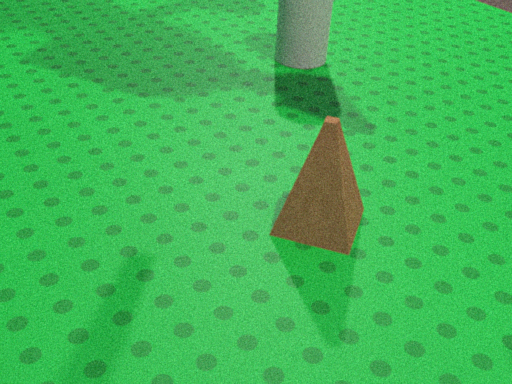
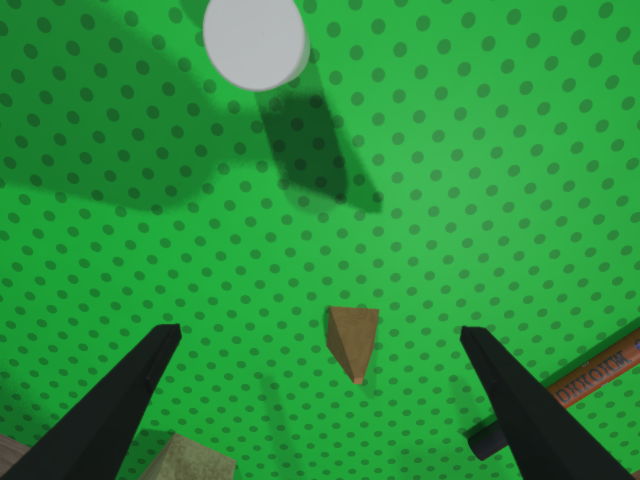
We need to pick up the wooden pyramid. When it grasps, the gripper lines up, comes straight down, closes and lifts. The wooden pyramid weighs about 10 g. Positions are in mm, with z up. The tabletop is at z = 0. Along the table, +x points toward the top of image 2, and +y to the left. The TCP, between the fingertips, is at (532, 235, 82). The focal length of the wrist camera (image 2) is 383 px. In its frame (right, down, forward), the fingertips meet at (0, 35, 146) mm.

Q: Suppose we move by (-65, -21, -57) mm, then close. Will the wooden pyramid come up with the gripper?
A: Yes.

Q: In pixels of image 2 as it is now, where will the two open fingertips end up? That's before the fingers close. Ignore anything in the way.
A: (266, 360) and (447, 361)
